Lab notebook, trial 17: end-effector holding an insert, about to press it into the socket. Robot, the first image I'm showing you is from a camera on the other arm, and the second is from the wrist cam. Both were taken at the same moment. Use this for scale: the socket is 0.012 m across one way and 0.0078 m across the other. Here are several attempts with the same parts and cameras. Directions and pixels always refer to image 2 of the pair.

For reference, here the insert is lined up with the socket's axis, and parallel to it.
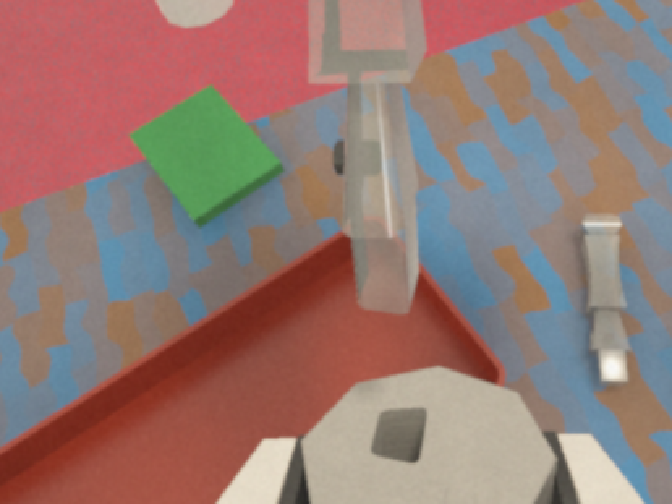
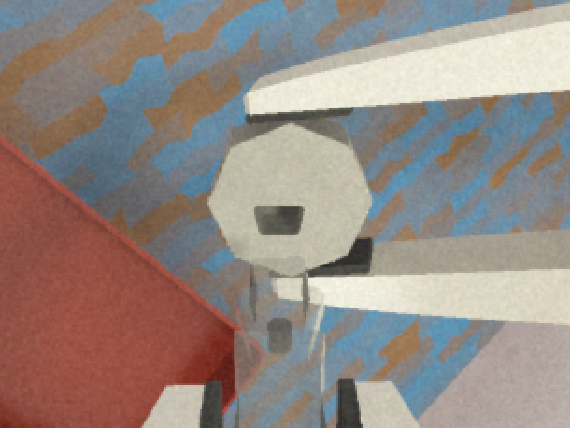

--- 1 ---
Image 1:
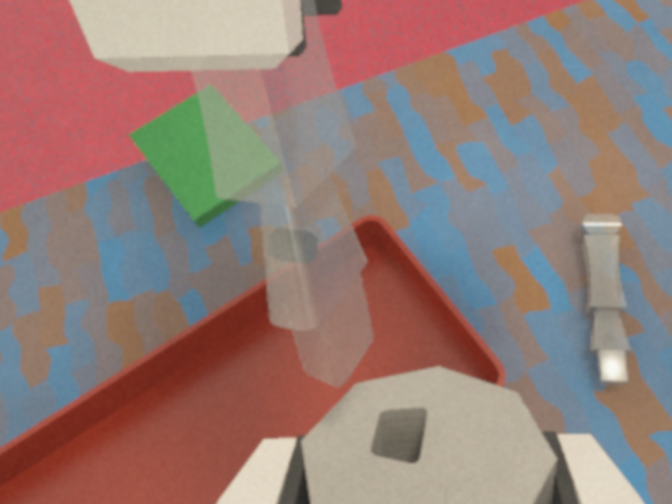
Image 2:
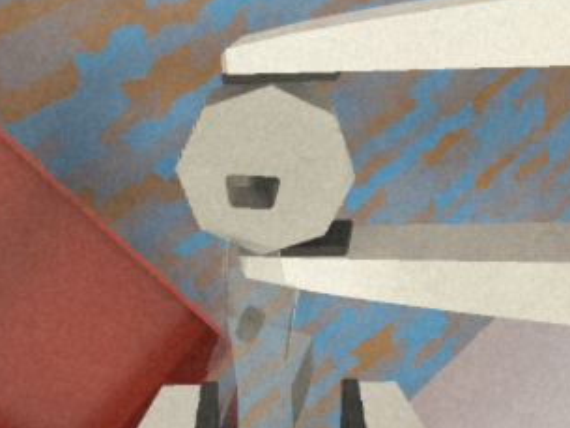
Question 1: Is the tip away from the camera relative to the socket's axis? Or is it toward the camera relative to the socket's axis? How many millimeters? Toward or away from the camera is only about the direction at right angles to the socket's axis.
Away, 8.3 mm
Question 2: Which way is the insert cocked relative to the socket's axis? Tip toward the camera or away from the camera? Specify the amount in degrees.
Toward, 4.1°
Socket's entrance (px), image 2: (252, 192)
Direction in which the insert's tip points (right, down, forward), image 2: [-0.13, -0.39, 0.91]

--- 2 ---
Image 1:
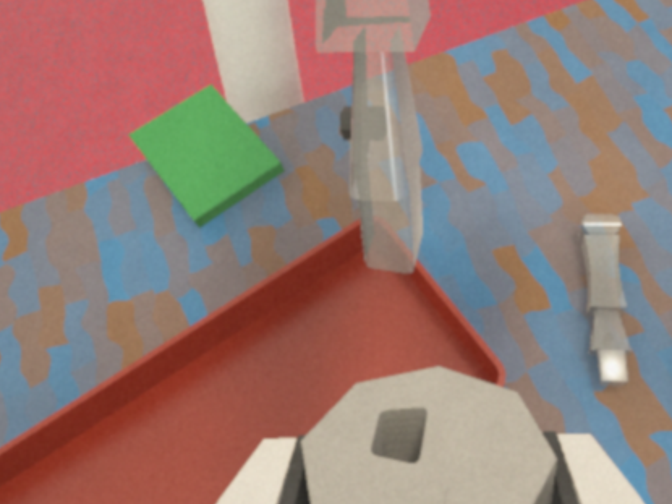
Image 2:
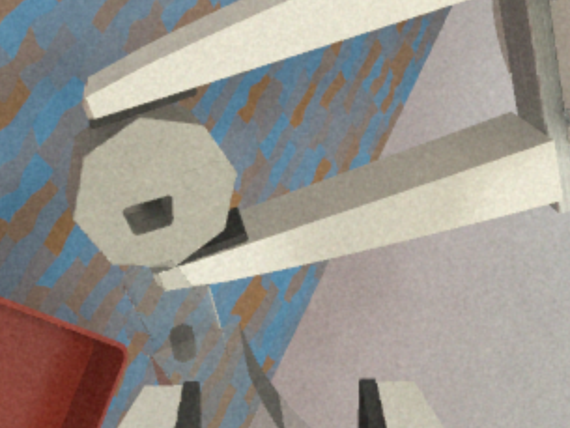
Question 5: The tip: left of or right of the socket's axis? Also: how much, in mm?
Left, 6.1 mm
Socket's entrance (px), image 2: (150, 216)
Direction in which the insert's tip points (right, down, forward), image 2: [-0.44, -0.30, 0.85]
